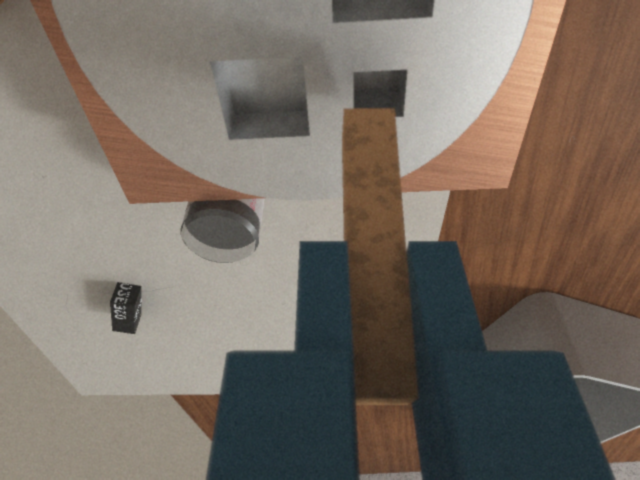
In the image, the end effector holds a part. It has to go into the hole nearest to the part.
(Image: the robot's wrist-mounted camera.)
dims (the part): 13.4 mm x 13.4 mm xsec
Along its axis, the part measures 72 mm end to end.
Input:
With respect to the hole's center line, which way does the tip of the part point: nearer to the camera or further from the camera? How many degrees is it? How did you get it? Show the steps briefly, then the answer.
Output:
Tip at [367, 124]
50 mm back along its center line: [375, 300]
If it were straight, that would be at [383, 264]
The difference has a component of 43.6 px further from the camera
At about 2.84 px/mm, that's 43.6 / 2.84 = 15.4 mm
Its rear end leans asin(15.4 / 50) = 18° that way, so its tip points nearer to the camera
Final answer: Nearer, 18°

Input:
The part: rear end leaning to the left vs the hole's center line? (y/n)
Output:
Yes

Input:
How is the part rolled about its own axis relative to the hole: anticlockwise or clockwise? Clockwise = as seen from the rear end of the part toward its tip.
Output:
Clockwise

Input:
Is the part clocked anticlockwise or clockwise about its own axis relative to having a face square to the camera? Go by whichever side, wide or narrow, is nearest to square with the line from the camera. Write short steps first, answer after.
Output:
Across its tip, its midline runs from [342, 124] to [391, 124]
Square to the camera, that would run from [342, 126] to [391, 123]
So it's rolled about 7° clockwise
Final answer: Clockwise
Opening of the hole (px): [379, 95]
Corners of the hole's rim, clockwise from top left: [353, 72], [407, 69], [403, 116], [353, 119]
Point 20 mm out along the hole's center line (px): [385, 134]
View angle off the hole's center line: 30°
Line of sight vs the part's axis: 51°
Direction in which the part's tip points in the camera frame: [0.00, -0.91, 0.42]
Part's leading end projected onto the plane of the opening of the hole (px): [363, 97]
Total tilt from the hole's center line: 18°
